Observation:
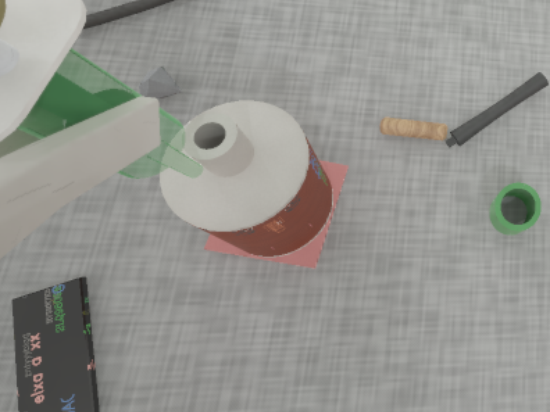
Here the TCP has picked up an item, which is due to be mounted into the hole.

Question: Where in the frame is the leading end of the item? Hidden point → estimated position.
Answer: (195, 171)

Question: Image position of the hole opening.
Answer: (209, 135)

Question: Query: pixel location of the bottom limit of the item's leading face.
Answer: (193, 178)

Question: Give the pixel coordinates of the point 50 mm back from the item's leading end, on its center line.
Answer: (84, 109)

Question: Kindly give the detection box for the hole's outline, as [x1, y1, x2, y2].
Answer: [193, 122, 225, 149]

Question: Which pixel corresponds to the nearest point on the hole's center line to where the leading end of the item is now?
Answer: (208, 134)

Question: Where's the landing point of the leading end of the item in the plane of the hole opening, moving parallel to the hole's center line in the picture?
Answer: (196, 171)

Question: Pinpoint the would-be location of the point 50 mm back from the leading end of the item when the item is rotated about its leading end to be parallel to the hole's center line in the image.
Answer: (122, 115)

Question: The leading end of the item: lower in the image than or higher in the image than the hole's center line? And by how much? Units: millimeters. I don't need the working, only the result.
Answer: lower, 11 mm

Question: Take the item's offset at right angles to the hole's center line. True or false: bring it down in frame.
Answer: False

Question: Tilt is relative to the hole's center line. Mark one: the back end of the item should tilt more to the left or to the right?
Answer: right

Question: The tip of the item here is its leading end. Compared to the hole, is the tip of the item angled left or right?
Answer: Right.

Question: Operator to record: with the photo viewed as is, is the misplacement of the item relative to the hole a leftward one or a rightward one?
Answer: Leftward

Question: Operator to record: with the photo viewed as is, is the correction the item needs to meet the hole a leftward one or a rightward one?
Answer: Rightward
